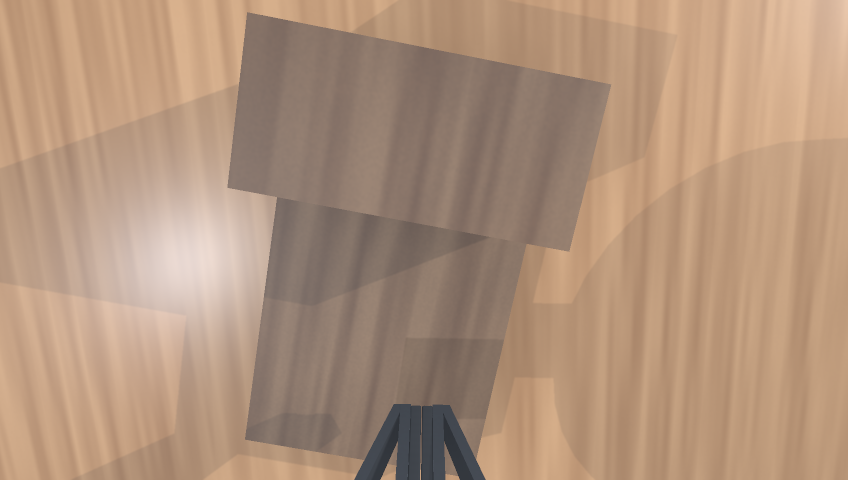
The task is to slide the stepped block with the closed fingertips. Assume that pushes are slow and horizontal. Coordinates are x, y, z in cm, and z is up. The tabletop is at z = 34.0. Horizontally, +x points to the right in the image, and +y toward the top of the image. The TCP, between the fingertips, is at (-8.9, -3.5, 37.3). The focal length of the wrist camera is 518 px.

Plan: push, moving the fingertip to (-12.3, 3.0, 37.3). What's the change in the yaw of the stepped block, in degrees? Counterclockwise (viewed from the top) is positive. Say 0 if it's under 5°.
-16
